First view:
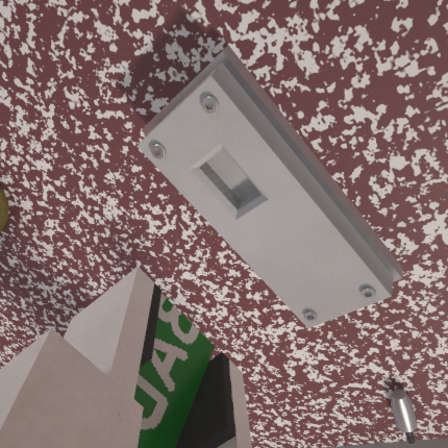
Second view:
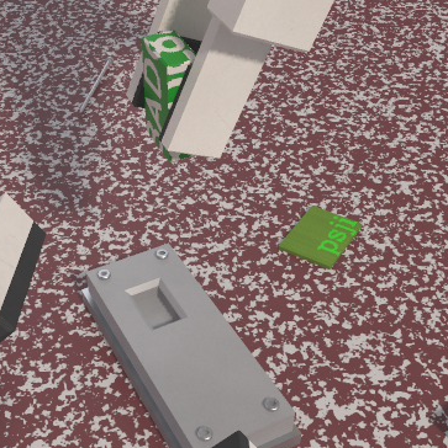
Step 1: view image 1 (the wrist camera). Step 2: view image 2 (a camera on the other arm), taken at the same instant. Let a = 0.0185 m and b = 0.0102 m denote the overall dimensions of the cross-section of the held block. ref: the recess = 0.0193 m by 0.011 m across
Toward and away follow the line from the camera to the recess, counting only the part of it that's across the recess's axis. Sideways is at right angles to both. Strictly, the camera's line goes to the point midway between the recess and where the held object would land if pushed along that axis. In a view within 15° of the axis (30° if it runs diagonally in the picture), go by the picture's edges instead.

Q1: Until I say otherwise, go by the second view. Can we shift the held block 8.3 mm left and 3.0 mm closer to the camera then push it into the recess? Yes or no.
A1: No. Roll the held block 3° counterclockwise, as seen from its back end. Then make that move, and slide it straight in.

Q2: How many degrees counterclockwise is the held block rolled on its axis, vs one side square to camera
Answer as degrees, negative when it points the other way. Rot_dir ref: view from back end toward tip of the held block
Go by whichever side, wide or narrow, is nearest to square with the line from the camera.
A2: 23

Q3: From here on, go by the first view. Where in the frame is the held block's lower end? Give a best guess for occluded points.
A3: (171, 323)

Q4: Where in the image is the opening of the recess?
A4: (228, 183)

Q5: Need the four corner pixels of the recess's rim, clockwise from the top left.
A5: (197, 170), (220, 151), (260, 197), (236, 213)

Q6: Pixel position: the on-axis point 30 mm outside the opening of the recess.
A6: (198, 238)

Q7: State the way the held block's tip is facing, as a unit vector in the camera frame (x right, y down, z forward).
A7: [0.29, -0.68, 0.67]

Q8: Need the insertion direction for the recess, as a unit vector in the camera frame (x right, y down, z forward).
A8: [0.31, -0.67, 0.68]

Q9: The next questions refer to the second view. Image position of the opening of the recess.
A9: (155, 303)

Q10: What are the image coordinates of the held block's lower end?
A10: (173, 143)

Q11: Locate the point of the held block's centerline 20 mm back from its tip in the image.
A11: (171, 85)

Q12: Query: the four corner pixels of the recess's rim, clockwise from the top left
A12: (131, 292), (157, 282), (180, 315), (153, 325)

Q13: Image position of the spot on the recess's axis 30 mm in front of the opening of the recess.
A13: (151, 242)

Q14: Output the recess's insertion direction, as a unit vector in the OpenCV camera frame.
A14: [0.02, 0.69, 0.72]

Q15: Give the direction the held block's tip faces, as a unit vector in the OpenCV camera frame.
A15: [0.01, 0.68, 0.73]

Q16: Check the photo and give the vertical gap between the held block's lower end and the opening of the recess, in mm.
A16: 67.7

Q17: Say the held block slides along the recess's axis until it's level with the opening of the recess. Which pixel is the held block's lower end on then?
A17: (177, 296)

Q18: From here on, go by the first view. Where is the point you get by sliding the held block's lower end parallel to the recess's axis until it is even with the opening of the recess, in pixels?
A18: (249, 171)

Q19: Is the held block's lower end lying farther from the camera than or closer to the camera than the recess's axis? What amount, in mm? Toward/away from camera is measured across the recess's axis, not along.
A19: 7.9 mm closer

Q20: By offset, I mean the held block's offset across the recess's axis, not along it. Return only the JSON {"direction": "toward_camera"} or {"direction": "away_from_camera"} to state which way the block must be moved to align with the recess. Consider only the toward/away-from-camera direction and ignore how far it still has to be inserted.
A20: {"direction": "away_from_camera"}
